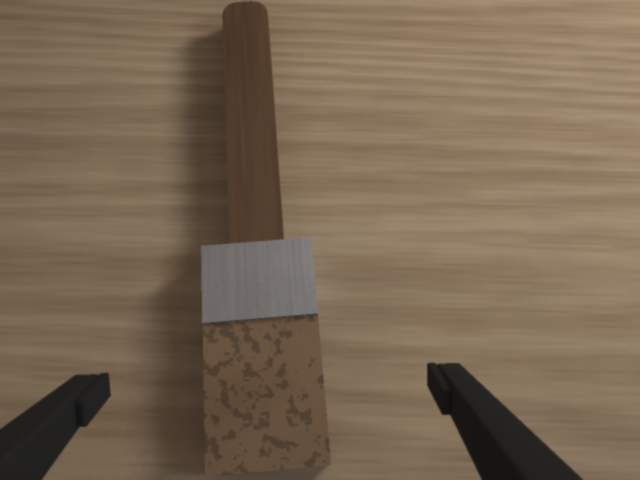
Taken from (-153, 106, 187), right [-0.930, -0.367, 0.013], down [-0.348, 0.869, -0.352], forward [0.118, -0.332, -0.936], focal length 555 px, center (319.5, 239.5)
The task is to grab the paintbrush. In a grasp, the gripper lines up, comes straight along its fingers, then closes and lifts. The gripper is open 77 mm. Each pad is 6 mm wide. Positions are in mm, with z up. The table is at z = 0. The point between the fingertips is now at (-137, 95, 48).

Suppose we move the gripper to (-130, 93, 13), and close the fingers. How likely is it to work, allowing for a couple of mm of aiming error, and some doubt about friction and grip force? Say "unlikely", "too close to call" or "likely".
too close to call

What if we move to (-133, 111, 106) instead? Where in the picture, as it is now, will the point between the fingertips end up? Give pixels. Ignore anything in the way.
(165, 430)

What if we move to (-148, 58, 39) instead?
(360, 270)

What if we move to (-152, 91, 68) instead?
(333, 379)

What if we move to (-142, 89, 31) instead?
(297, 373)
